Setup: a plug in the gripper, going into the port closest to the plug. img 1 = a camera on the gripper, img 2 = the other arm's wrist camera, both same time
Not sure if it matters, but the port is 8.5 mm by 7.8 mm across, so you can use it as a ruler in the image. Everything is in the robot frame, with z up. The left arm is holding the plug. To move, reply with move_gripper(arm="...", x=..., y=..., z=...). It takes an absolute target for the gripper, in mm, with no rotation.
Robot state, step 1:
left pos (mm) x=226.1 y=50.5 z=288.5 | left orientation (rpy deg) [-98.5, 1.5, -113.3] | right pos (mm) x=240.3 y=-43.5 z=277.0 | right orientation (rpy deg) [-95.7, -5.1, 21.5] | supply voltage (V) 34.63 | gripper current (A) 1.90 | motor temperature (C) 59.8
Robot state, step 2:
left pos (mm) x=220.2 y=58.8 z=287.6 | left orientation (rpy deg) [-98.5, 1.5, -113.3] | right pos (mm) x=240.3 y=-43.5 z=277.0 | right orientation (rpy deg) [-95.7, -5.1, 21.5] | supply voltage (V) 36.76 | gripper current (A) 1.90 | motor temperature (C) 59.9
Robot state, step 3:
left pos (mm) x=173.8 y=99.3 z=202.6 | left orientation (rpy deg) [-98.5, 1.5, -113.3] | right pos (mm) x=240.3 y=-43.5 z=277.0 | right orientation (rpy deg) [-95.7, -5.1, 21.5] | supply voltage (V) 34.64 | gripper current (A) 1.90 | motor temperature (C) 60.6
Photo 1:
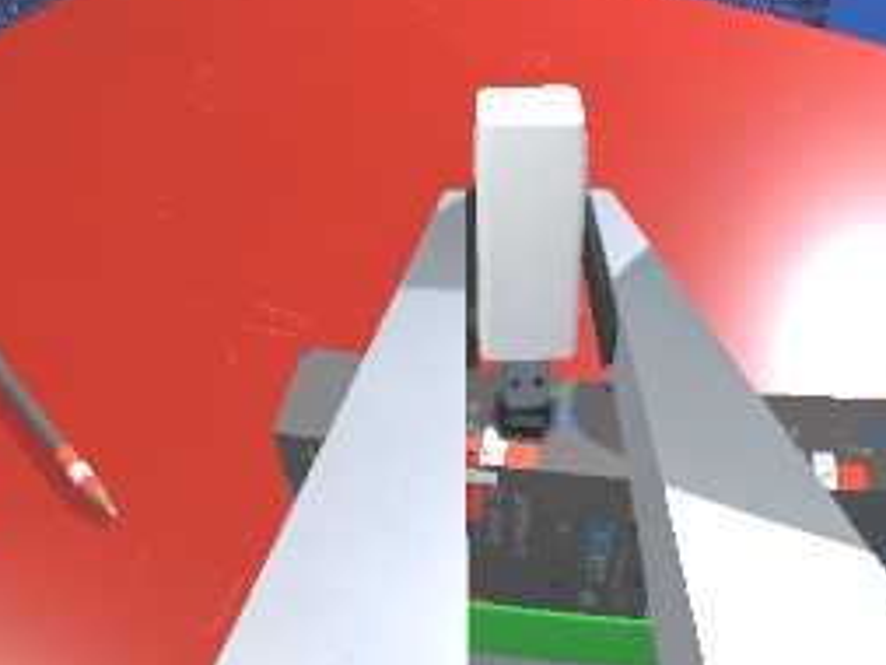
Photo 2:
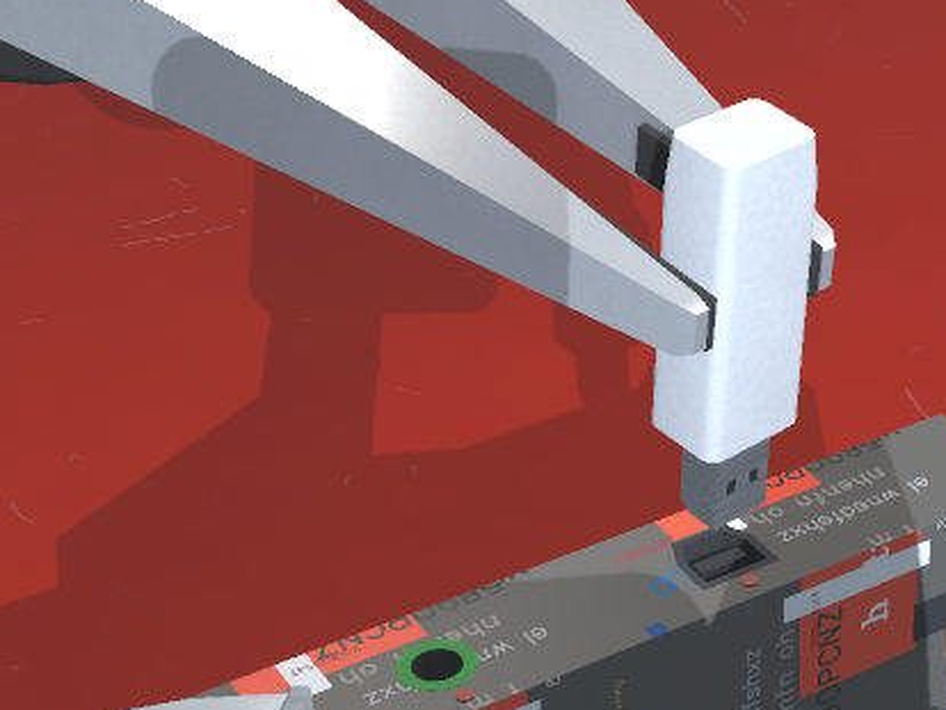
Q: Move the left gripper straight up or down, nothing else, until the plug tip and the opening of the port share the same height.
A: move_gripper(arm="left", x=173.8, y=99.3, z=195.2)
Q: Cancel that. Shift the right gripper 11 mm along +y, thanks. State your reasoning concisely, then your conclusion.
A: Now at x=240.3 y=-43.5 z=277.0
Move by x=0.0 y=11.0 z=0.0
x: 240.3 + 0.0 = 240.3
y: -43.5 + 11.0 = -32.5
z: 277.0 + 0.0 = 277.0
Final answer: move_gripper(arm="right", x=240.3, y=-32.5, z=277.0)
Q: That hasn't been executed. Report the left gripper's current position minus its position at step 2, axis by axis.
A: x=-46.4 y=40.5 z=-85.0
